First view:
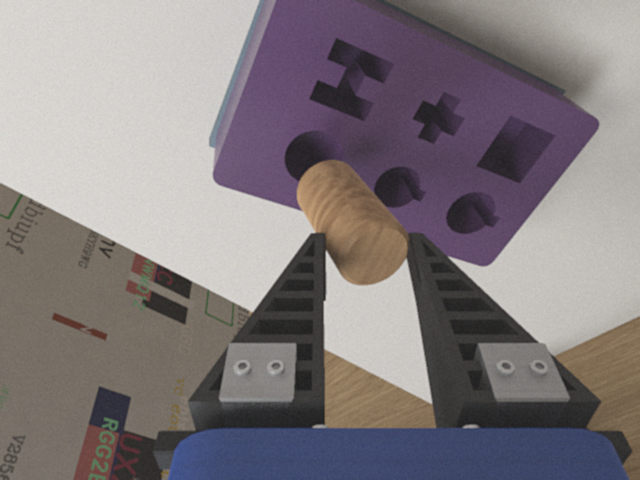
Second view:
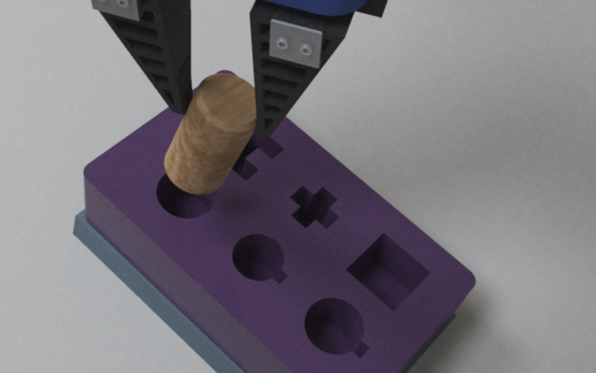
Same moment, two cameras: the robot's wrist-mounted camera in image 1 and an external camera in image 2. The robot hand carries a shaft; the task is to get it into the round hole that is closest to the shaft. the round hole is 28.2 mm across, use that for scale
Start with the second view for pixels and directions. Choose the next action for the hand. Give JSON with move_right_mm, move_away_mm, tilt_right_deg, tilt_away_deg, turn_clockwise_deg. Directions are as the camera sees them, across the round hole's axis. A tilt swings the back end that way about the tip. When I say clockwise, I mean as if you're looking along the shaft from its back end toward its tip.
{"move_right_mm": -1.8, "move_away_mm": 2.6, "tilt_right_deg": -11, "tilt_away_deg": 1, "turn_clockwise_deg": 0}

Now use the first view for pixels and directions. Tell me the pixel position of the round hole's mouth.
(314, 158)

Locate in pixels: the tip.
(326, 187)

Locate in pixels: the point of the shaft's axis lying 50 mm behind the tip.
(371, 251)

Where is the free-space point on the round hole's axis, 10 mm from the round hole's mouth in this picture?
(316, 168)

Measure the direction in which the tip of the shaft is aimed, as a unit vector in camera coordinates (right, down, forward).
[-0.32, -0.53, 0.78]

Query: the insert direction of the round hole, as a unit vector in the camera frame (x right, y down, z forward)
[-0.13, -0.59, 0.80]

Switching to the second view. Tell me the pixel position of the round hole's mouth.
(186, 192)

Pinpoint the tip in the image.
(194, 168)

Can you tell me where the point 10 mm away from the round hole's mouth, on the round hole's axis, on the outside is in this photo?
(188, 180)

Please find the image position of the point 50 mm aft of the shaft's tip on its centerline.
(228, 105)

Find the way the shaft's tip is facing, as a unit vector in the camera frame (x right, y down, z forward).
[-0.36, 0.49, 0.80]

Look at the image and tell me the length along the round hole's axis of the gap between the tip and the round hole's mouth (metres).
0.0240 m

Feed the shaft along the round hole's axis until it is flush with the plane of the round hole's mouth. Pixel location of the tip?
(190, 197)

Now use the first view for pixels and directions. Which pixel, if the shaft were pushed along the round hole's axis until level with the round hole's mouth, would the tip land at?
(319, 162)
